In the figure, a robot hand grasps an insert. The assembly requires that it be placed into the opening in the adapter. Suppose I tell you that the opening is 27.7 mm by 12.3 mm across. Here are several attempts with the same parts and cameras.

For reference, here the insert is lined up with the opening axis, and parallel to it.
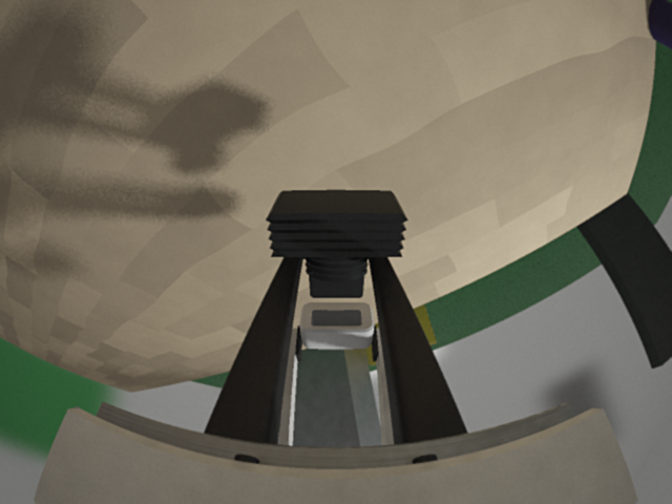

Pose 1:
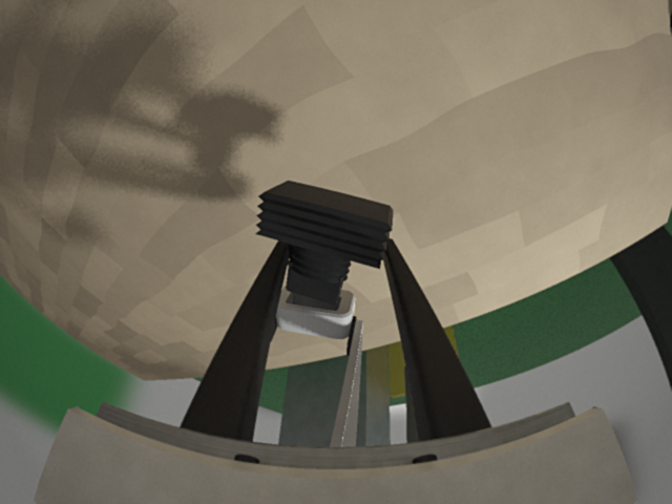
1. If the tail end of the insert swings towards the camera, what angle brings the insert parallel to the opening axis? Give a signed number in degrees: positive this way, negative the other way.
-1
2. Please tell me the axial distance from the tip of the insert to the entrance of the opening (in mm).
6.3

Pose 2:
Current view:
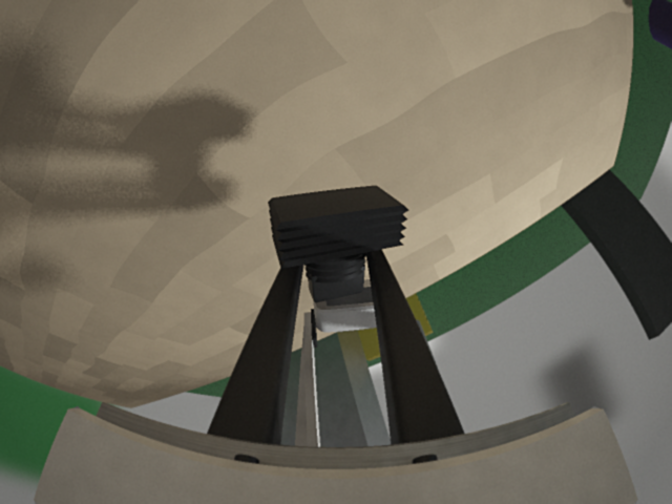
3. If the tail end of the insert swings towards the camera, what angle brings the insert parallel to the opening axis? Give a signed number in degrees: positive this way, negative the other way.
0
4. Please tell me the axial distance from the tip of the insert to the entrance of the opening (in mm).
4.9

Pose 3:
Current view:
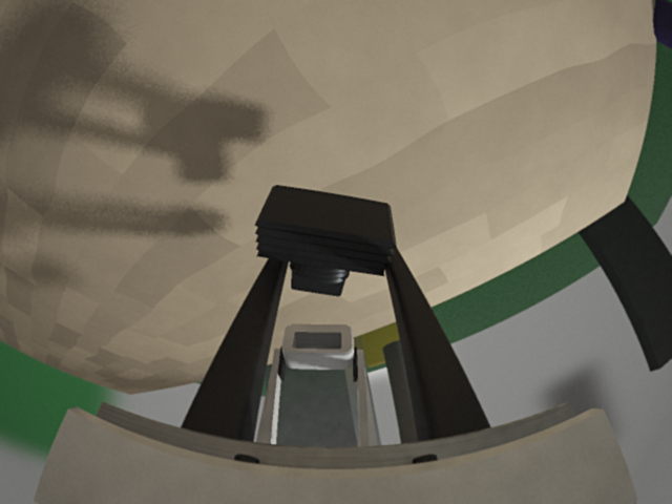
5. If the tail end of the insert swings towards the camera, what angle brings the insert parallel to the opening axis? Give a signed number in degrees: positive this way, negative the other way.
-13
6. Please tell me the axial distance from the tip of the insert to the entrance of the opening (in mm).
31.6

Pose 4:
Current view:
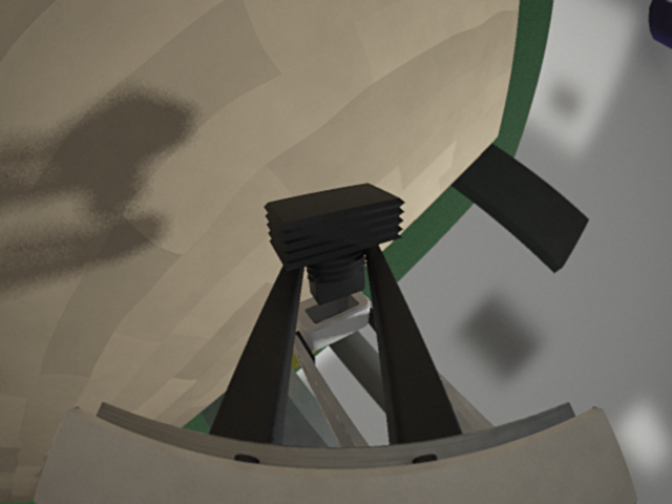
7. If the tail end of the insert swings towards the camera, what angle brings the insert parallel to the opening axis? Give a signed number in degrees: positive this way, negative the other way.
2
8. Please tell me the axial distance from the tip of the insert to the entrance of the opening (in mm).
10.4

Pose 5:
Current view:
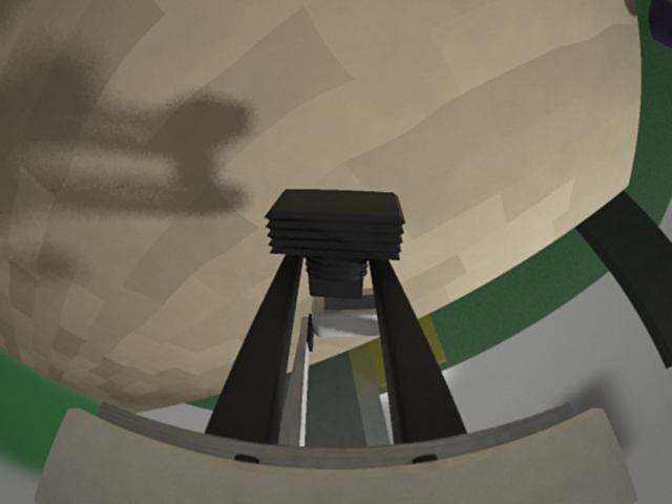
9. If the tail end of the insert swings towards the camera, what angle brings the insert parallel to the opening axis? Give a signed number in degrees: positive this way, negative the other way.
-5
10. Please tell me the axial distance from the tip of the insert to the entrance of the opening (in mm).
7.9

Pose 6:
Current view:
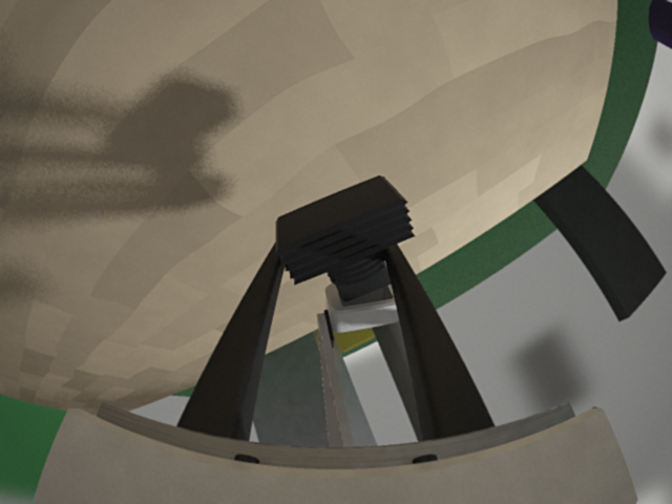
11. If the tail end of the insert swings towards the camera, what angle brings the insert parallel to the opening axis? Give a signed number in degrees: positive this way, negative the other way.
-8
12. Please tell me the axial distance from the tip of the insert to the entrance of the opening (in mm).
5.2

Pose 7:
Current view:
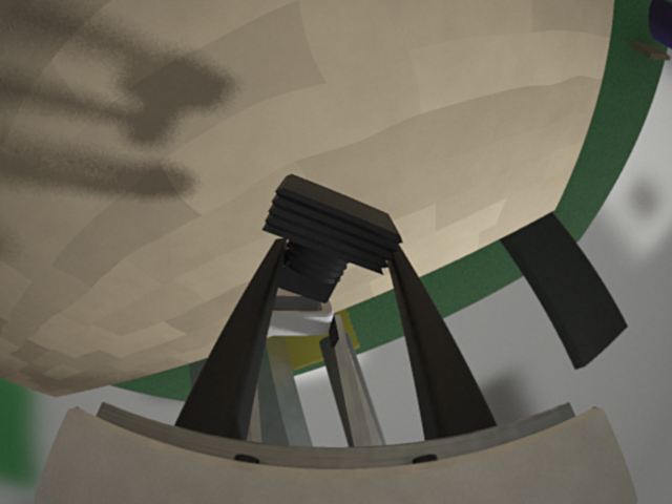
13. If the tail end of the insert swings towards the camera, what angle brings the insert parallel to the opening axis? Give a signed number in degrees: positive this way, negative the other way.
3
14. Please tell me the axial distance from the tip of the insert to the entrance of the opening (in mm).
16.0
